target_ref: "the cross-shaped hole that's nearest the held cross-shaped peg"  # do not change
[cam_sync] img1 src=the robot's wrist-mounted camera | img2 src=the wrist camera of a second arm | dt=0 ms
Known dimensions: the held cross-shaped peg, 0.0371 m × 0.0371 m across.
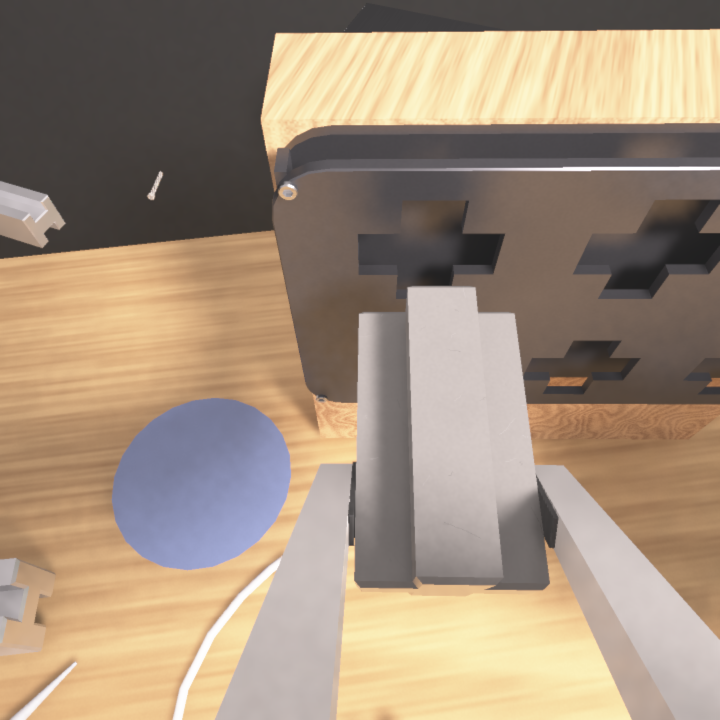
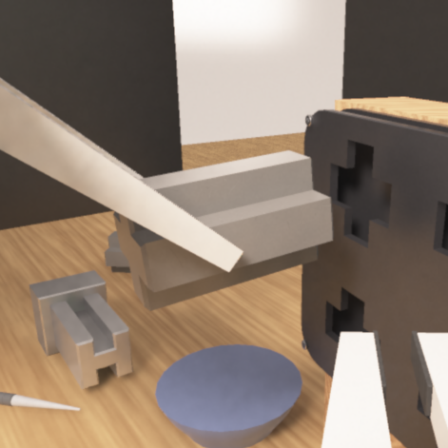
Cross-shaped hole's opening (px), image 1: x=428, y=255
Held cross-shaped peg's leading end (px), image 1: x=433, y=325
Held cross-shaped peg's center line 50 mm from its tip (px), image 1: x=444, y=529
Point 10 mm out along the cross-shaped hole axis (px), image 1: x=430, y=283
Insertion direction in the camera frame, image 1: [0.01, -0.85, 0.53]
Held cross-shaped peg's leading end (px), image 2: x=306, y=204
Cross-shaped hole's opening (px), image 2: x=357, y=193
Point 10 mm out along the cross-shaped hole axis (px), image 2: x=335, y=197
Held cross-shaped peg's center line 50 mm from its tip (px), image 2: x=168, y=238
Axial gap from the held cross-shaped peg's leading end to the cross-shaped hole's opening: 23 mm
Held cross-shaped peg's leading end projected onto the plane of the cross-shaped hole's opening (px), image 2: x=357, y=196
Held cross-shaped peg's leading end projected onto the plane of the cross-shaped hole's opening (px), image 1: x=428, y=258
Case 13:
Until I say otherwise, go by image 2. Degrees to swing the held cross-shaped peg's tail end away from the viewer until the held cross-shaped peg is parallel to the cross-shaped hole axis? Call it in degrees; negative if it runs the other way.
-2
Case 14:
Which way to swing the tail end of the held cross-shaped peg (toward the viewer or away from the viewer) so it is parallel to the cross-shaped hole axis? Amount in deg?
Toward, 2°
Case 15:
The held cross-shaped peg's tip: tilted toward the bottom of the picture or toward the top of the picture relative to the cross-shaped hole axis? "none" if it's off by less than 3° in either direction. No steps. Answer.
Up
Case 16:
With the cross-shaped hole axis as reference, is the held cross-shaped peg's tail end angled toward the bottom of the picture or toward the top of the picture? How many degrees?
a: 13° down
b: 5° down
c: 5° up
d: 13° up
b
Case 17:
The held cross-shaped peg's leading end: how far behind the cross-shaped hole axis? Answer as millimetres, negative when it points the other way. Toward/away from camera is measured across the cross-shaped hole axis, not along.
0
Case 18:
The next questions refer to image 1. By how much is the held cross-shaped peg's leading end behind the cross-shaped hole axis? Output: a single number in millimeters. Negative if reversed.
+1
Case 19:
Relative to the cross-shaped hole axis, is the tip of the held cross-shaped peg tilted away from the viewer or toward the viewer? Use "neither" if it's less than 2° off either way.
Toward
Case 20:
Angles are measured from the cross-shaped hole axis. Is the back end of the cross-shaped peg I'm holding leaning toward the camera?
No.
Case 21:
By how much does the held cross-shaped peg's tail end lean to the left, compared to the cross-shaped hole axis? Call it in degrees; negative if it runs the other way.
+1
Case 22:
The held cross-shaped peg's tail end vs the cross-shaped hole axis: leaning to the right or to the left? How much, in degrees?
Left, 1°
